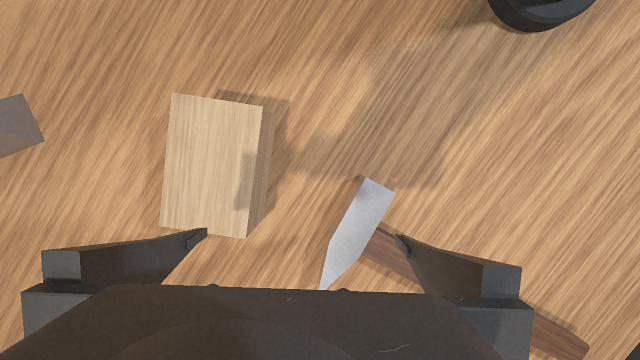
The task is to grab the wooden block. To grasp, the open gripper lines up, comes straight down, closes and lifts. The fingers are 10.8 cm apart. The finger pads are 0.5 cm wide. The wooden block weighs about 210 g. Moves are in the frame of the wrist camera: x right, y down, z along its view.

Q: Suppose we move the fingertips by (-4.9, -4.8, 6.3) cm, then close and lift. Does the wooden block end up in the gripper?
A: Yes

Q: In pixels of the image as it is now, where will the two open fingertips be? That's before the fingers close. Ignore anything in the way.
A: (179, 158) and (313, 162)

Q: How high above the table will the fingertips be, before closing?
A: 2.8 cm

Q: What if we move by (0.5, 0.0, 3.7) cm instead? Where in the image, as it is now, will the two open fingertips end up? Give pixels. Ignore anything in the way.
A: (236, 221) and (387, 227)

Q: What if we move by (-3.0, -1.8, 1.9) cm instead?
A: (173, 198) and (340, 204)

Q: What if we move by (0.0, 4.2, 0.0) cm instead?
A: (207, 305) and (394, 311)

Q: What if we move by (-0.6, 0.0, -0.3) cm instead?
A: (194, 232) and (384, 239)
